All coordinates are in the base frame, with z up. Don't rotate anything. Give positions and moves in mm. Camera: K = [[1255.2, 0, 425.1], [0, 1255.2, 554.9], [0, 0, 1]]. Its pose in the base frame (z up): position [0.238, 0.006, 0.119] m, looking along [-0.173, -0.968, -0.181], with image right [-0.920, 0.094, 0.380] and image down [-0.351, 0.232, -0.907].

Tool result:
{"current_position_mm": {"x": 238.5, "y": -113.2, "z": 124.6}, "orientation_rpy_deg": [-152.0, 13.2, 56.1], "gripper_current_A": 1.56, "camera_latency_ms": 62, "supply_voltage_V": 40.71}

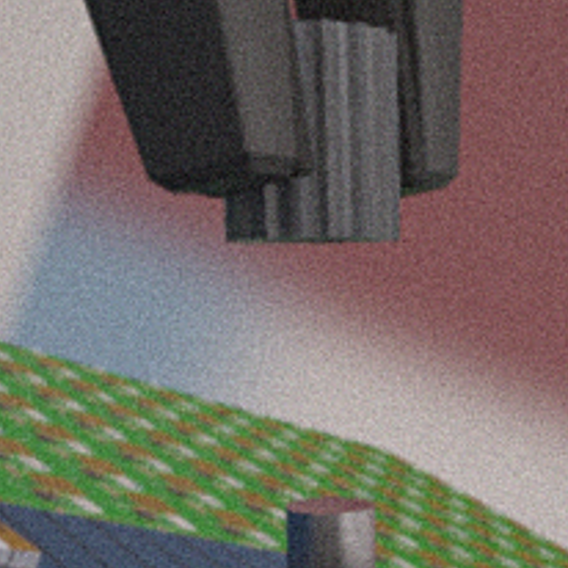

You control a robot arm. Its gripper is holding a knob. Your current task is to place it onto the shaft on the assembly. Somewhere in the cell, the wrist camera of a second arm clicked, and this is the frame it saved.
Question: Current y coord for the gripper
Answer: -113.2
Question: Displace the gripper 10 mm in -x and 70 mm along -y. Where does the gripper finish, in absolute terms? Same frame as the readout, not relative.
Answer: {"x": 228.5, "y": -183.2, "z": 124.6}
